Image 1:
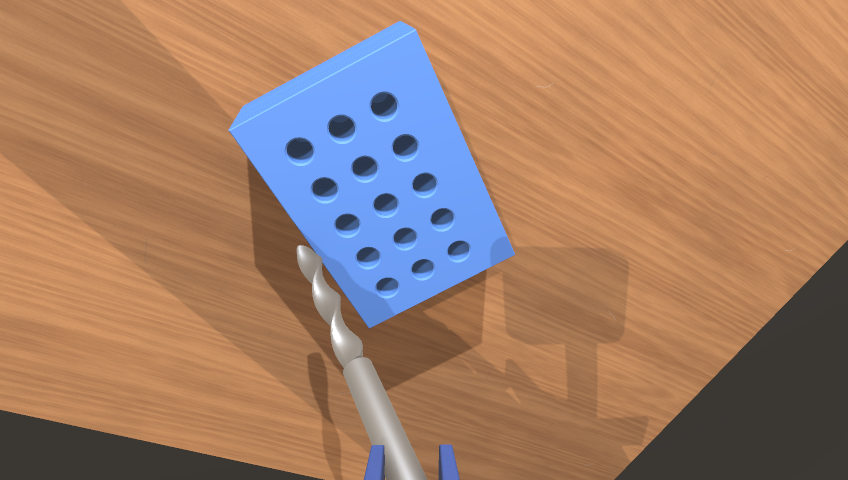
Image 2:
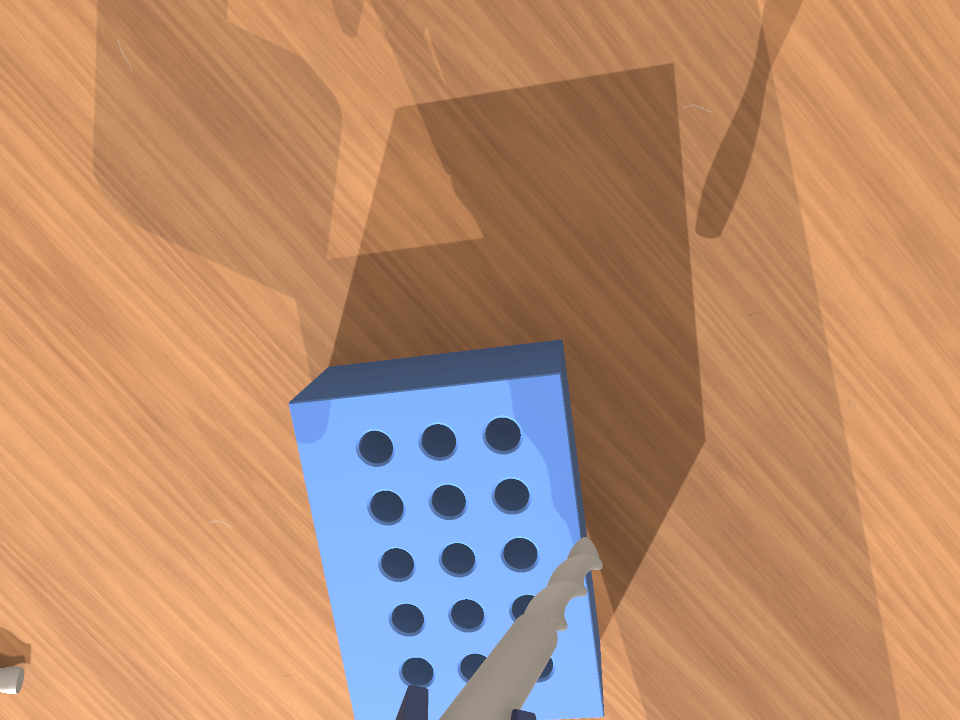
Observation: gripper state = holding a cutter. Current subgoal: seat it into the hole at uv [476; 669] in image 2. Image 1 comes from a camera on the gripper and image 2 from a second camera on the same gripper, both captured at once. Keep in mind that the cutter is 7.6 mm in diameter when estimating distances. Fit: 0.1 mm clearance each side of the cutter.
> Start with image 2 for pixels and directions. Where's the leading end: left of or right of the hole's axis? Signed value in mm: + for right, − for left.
23.6
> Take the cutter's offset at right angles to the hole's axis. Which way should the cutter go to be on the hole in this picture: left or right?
left
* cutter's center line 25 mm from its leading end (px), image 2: [567, 586]
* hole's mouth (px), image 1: [342, 129]
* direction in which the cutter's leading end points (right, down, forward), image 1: [-0.42, -0.55, 0.72]
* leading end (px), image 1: [306, 251]
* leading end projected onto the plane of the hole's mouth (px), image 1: [306, 248]
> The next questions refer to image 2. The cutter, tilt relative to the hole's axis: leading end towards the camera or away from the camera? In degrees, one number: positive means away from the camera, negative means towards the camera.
12
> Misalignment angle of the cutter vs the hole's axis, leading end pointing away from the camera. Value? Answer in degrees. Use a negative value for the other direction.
12
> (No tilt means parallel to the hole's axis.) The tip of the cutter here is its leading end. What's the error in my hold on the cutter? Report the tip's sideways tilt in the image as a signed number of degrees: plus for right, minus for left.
12°
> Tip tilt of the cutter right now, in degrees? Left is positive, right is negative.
-12°
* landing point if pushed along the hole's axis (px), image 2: [589, 548]
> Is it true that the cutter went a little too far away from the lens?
No
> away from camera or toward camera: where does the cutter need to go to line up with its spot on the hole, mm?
away from camera, 34.7 mm
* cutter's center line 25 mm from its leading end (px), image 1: [327, 299]
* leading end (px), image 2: [590, 553]
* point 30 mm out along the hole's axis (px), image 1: [346, 161]
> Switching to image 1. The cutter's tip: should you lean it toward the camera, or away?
away
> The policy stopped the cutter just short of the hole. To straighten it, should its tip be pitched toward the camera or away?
Its tip should be pitched away from the camera.
